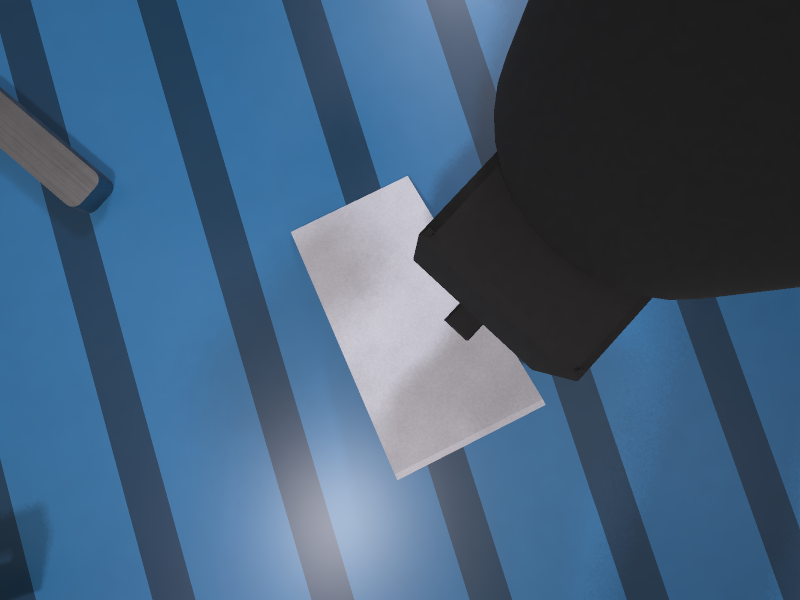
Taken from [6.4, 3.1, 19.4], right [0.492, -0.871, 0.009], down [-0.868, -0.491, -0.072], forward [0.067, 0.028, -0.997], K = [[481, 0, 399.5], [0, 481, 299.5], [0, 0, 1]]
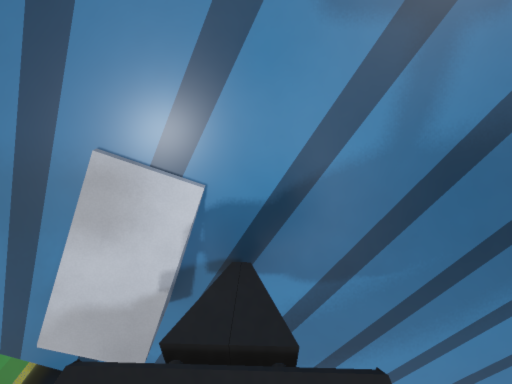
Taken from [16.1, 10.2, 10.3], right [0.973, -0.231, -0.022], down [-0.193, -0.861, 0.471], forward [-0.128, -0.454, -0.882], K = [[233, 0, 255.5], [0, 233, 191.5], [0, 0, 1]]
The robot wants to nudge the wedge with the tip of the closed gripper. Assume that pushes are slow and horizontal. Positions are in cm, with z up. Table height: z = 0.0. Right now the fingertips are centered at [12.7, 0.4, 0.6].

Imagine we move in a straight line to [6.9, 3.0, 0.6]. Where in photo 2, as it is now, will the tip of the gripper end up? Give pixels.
[130, 252]

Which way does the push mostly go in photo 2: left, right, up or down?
left

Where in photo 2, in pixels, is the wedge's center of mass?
[124, 274]

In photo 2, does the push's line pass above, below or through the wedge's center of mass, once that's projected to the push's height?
Above it

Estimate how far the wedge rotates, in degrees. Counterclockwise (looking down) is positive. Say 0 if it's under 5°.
14

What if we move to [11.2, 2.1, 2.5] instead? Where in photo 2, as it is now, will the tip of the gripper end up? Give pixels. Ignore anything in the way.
[198, 279]
